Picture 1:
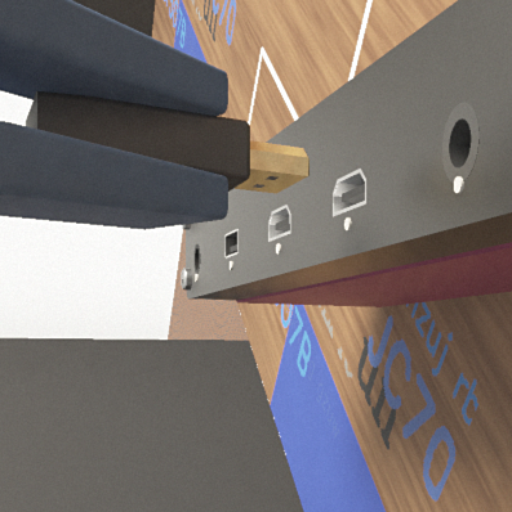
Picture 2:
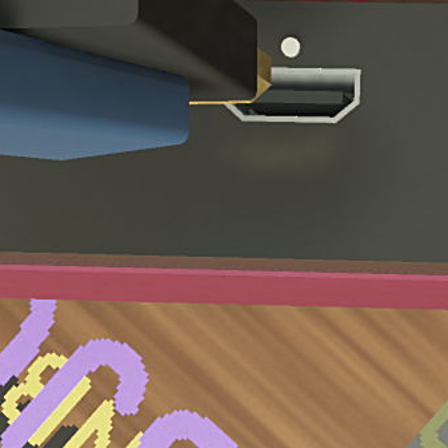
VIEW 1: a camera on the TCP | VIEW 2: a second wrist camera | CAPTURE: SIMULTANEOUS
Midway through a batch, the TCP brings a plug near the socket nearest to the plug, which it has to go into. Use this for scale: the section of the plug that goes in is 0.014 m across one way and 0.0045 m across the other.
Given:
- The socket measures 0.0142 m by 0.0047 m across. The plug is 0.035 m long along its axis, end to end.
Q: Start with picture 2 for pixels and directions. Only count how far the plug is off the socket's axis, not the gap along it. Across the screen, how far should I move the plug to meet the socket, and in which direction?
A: 5.7 mm to the right
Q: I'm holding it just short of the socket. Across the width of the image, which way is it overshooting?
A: To the left.
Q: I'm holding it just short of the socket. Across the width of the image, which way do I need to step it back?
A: To the right.
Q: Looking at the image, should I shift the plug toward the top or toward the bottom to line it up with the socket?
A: Shift it toward the top of the image.
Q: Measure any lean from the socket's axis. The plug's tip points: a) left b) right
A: b
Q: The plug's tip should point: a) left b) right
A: a
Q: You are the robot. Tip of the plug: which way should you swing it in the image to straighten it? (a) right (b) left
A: b
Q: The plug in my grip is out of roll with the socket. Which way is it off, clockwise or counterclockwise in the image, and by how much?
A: Counterclockwise, by 2°.
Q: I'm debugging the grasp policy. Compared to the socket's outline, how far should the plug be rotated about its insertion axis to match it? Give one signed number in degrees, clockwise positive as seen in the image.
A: 2°
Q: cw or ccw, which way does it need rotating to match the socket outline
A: cw
